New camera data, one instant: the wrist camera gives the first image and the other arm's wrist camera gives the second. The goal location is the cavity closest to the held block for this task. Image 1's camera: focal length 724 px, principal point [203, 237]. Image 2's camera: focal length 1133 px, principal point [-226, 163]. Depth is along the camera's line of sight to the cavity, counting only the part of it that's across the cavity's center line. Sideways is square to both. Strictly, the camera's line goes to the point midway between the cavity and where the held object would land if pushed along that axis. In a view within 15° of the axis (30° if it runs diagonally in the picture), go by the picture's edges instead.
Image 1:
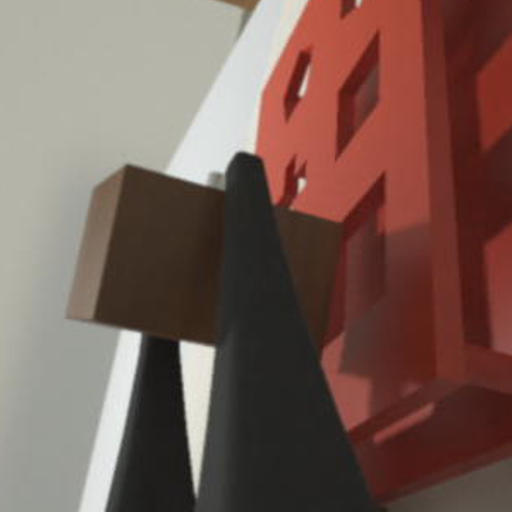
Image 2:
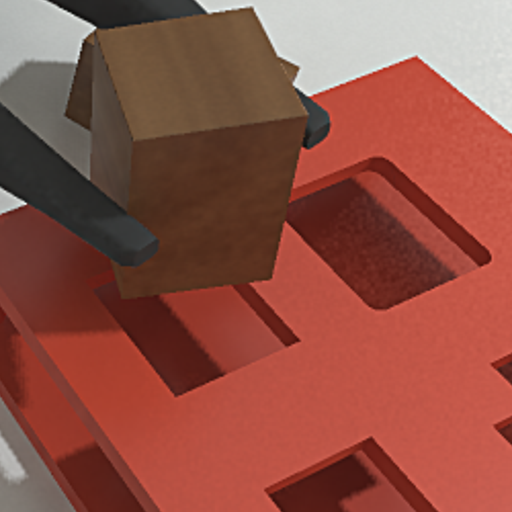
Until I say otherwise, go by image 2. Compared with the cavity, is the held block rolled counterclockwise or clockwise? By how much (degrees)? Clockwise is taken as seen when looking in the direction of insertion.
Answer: clockwise, 22°
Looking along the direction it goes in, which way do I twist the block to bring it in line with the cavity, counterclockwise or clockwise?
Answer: Twist it 22° counterclockwise.
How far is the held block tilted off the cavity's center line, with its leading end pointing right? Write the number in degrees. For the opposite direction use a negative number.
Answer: 9
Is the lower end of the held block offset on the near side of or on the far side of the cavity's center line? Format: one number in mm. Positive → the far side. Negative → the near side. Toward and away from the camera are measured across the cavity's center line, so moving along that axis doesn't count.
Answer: 5
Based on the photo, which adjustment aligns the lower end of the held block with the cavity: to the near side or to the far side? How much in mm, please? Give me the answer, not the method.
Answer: near side, 5 mm
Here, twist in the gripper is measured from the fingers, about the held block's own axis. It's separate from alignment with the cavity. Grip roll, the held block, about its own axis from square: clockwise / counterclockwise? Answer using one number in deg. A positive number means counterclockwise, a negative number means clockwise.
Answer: -30
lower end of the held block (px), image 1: [298, 295]
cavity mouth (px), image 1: [353, 262]
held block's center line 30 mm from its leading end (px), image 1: [119, 252]
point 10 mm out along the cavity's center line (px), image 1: [297, 247]
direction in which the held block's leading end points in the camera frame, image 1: [0.92, 0.23, 0.32]
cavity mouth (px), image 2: [190, 309]
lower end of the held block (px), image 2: [176, 234]
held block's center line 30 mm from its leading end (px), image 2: [192, 92]
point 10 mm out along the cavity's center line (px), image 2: [207, 271]
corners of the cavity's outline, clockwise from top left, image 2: [84, 280], [203, 231], [301, 340], [175, 397]
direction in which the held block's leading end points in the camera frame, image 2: [0.18, 0.67, 0.72]
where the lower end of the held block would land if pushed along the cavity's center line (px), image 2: [162, 269]
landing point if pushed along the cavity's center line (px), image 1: [350, 307]
